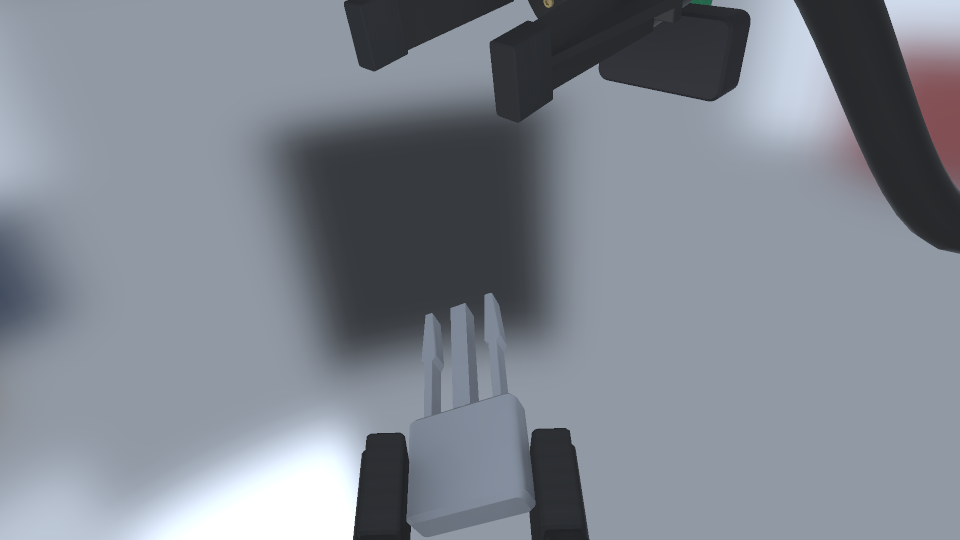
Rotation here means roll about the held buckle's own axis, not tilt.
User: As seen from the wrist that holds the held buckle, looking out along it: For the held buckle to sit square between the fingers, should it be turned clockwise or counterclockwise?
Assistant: clockwise

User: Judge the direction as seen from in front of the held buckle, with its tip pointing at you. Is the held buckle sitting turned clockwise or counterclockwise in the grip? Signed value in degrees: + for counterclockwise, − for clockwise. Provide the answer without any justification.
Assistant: -23

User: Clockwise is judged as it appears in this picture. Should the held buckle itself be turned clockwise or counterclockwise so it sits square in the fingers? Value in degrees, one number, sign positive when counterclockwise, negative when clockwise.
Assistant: -23
